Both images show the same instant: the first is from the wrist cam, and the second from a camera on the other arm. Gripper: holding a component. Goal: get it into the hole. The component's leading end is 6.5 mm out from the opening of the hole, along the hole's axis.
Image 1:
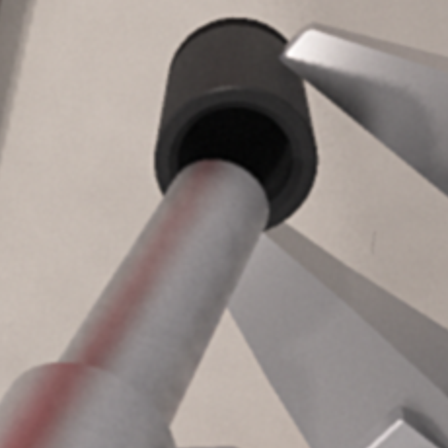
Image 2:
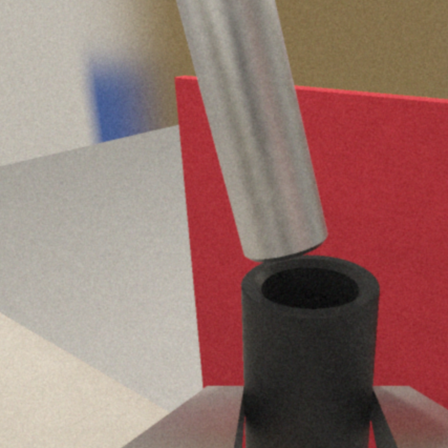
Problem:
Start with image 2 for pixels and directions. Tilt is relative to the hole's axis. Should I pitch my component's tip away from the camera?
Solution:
Yes.

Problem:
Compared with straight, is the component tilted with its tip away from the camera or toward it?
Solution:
It's tilted with its tip toward the camera.

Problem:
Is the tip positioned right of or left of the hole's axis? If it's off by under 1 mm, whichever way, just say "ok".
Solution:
left

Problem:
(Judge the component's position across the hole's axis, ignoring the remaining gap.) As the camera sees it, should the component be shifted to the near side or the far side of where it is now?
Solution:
the far side

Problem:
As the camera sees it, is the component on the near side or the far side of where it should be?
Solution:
the near side

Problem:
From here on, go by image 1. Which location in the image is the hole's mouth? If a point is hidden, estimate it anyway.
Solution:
(234, 163)

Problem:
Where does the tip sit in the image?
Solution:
(219, 202)

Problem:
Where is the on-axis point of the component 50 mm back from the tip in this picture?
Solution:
(104, 409)

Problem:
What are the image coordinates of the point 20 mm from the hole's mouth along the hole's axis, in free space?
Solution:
(235, 216)

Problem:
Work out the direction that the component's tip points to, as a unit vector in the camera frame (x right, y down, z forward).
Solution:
[0.41, -0.46, 0.78]

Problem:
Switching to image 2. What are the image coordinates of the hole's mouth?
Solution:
(310, 281)

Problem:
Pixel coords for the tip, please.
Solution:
(287, 248)

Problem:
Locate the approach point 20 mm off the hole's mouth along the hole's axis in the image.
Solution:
(312, 172)

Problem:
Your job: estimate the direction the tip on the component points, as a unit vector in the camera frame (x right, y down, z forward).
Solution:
[0.24, 0.94, 0.26]

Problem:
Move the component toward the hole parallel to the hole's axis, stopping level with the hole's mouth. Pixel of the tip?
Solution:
(287, 283)

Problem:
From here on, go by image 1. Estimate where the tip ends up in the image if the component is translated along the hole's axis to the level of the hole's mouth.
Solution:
(220, 185)

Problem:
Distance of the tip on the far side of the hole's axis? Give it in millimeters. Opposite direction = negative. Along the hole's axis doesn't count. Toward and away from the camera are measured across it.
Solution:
+4
